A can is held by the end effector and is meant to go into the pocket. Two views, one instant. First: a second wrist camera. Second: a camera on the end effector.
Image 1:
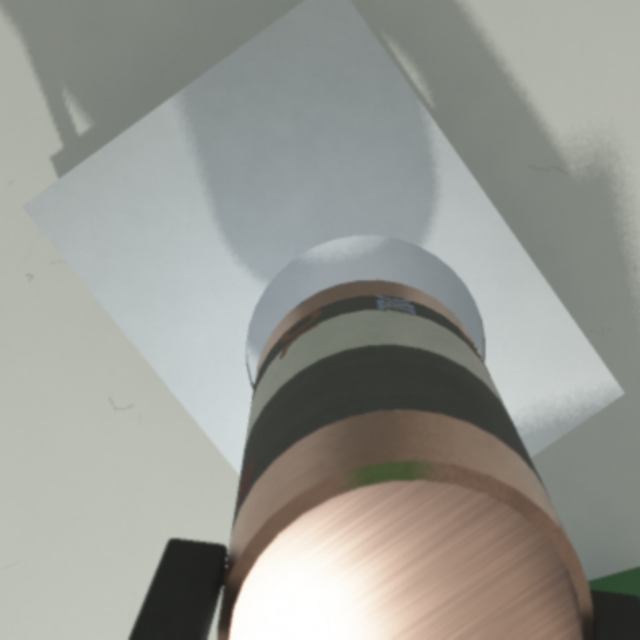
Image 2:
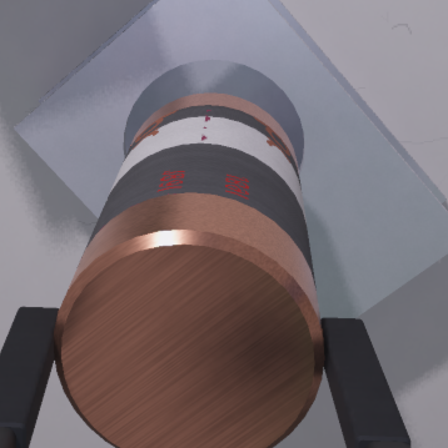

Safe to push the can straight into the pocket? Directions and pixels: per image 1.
Yes. It's lined up and straight, so guide it straight in.
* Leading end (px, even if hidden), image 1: [369, 388]
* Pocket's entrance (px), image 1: [366, 352]
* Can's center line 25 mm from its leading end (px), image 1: [375, 427]
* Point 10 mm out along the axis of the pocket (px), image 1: [368, 364]
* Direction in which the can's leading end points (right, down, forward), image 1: [-0.07, -0.21, 0.98]
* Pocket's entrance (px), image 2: [213, 148]
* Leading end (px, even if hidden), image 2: [211, 174]
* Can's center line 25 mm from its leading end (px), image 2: [207, 204]
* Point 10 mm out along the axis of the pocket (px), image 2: [212, 157]
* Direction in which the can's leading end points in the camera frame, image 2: [0.08, -0.29, 0.95]
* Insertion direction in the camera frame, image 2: [0.08, -0.29, 0.95]
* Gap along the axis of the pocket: 27 mm
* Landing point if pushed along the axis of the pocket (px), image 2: [215, 147]
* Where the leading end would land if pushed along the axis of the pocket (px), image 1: [364, 353]
